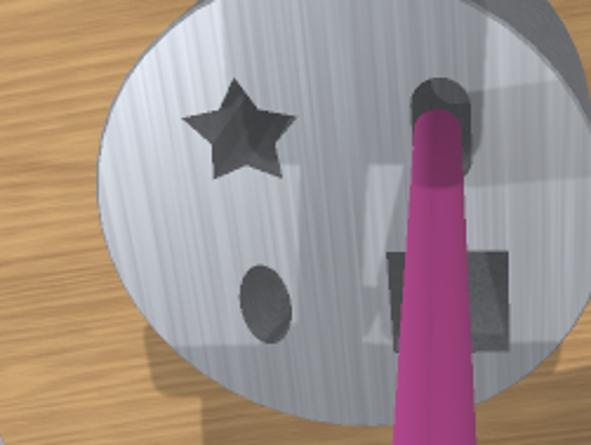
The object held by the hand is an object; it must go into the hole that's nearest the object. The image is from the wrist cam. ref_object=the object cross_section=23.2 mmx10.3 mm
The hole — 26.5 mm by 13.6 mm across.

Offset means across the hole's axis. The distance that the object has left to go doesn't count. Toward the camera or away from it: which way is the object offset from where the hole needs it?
Away
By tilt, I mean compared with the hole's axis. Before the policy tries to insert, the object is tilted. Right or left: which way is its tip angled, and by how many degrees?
Left, 4 degrees
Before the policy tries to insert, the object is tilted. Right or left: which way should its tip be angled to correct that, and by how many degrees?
Right, 4 degrees
